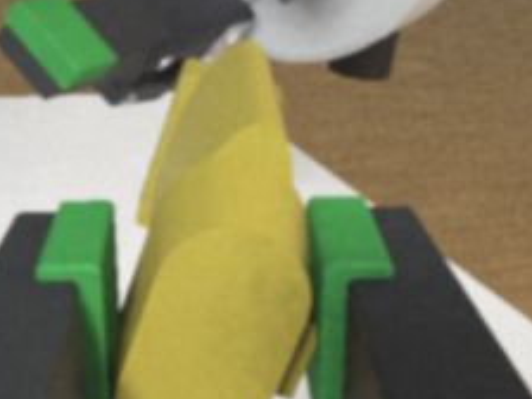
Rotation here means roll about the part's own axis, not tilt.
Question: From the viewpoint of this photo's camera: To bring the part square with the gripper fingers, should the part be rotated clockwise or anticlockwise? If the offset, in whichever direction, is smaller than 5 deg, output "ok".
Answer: Anticlockwise
